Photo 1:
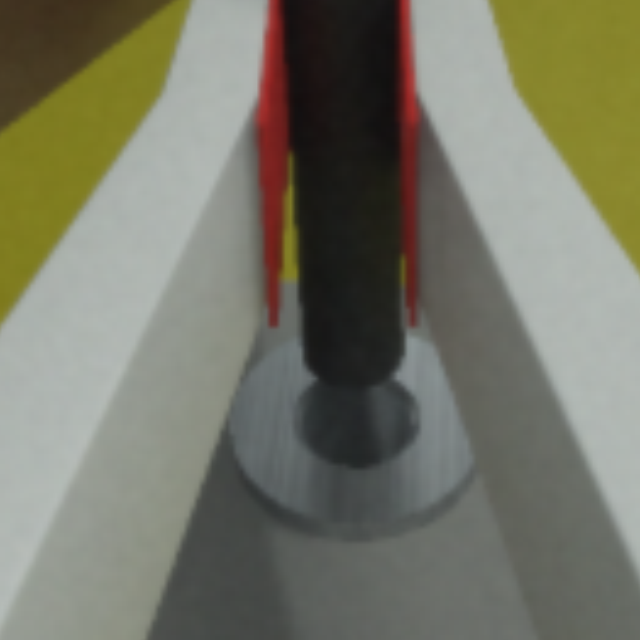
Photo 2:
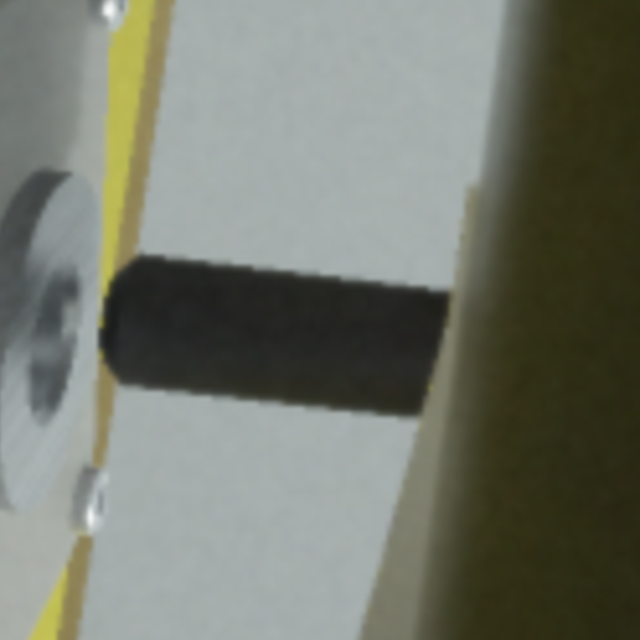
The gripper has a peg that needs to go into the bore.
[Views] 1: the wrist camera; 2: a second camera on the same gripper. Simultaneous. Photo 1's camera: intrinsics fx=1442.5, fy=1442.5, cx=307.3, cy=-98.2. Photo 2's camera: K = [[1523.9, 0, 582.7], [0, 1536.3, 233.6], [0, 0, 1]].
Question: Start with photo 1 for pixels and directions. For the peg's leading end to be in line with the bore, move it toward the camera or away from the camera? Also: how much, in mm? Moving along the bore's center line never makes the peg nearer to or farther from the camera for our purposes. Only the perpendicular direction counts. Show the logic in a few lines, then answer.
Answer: Photo 1: tip at (353, 363), bore at (356, 417)
Photo 2: tip at (110, 317), bore at (55, 342)
Let g be the gap along the axis, d the offset away from photo 1's camera, and s the offset to the right in photo 1
s ≈ -0.1 mm
In photo 1 it looks 5.4 mm out along the axis: 0.68 g + 0.73 d = 5.4
In photo 2 it looks 3.9 mm out along the axis: 0.97 g + 0.2 d + 0.13 s = 3.9
Solving: g = 3.1 mm, d = 4.5 mm
So: 4.5 mm toward
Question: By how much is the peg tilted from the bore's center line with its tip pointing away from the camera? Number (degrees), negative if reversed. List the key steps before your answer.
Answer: If it were straight, the peg would be seen about 45° from end-on
It's seen about 46° from end-on
Its rear end leans 46 - 45 = 1° away from the camera, so its tip points toward the camera
So: -1
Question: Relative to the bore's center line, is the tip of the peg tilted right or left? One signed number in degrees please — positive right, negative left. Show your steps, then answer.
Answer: Tip at (353, 363)
30 mm back along its center line: (344, 133)
If it were straight, that would be at (346, 136)
The difference has a component of 2.2 px left
At about 10.19 px/mm, that's 2.2 / 10.19 = 0.2 mm
Its rear end leans asin(0.2 / 30) = 0° that way
So: 0
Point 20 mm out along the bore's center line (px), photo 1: (351, 270)
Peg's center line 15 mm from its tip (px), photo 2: (293, 338)
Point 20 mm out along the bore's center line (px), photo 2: (308, 374)
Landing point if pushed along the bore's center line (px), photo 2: (72, 312)
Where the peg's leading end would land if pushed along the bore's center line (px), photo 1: (354, 385)
